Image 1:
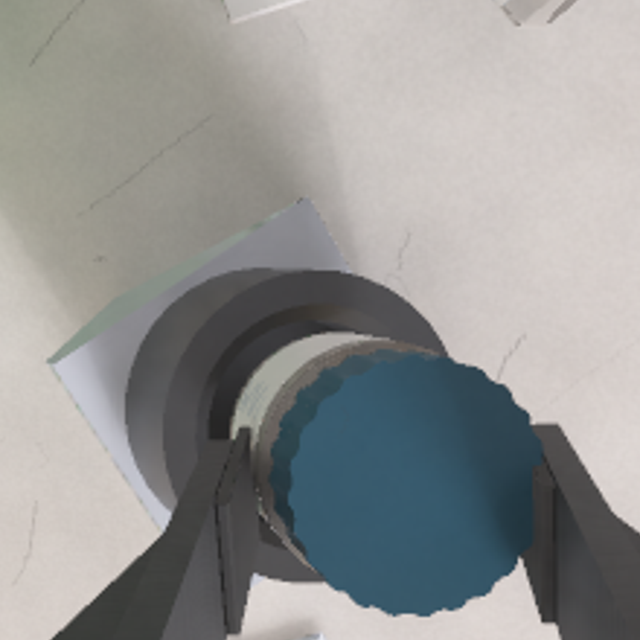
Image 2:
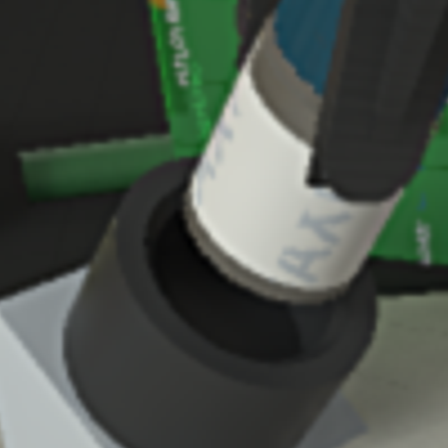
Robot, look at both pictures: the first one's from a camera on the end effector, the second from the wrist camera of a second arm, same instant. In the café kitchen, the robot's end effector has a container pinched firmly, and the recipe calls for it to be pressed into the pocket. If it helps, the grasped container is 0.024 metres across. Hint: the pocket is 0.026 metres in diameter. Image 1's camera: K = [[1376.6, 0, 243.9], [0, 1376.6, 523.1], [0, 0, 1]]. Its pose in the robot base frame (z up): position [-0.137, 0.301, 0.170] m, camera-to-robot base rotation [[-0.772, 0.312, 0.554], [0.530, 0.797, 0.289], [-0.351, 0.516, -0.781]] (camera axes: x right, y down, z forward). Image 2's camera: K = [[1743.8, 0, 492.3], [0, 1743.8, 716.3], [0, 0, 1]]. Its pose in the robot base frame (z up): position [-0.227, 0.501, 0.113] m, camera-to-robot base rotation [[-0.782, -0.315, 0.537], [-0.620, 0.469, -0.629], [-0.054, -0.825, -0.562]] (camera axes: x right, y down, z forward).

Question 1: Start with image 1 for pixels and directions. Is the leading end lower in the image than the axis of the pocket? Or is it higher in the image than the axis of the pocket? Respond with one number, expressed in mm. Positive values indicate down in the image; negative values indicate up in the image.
0
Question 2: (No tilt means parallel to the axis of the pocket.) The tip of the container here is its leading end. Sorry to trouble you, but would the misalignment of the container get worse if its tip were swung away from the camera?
Yes
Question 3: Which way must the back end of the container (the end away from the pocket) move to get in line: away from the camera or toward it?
Away from the camera
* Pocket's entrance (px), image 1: (316, 430)
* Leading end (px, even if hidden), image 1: (330, 435)
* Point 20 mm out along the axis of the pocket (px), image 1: (375, 452)
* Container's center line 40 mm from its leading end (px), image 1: (411, 483)
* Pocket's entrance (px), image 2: (251, 270)
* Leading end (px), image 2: (265, 245)
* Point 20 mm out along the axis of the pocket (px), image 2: (309, 175)
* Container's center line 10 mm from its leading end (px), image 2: (294, 189)
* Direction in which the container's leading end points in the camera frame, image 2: [-0.46, 0.53, 0.71]
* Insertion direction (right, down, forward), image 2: [-0.47, 0.40, 0.79]
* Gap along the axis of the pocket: 5 mm
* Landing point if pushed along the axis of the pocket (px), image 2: (251, 269)
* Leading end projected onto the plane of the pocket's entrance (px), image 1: (315, 430)
